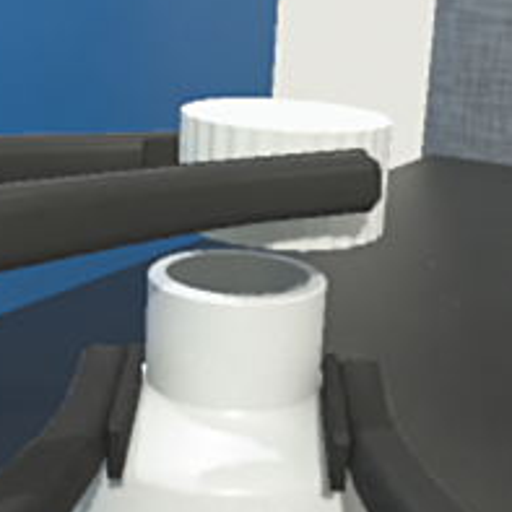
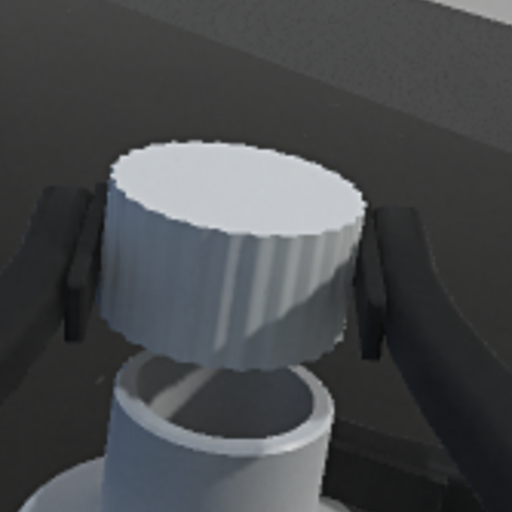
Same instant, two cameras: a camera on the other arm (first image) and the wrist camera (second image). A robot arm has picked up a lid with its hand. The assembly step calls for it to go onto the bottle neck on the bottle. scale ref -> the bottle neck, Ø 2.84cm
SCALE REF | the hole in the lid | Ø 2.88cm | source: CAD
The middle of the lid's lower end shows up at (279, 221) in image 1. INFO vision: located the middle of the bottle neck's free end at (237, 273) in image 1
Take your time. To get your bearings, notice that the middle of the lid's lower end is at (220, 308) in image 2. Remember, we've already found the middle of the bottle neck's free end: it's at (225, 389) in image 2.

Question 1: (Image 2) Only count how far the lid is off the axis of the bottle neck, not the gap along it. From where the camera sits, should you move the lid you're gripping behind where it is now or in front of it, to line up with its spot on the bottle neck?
In front

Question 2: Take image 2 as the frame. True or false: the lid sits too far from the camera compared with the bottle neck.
True

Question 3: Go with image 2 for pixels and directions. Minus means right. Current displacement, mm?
2.2 mm

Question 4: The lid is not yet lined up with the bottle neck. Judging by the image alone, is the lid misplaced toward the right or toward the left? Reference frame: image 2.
Toward the left
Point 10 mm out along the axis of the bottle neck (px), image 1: (241, 212)
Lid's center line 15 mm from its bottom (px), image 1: (285, 129)
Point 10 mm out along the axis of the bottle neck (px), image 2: (236, 319)
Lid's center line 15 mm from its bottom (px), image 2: (236, 203)
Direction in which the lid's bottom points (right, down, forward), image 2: [-0.15, 0.96, 0.23]
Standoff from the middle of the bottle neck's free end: 7.9 mm
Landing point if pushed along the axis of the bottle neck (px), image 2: (212, 362)
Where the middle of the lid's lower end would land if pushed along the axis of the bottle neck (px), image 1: (276, 269)

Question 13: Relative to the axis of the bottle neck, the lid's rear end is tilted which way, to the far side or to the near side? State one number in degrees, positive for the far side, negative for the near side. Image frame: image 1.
0
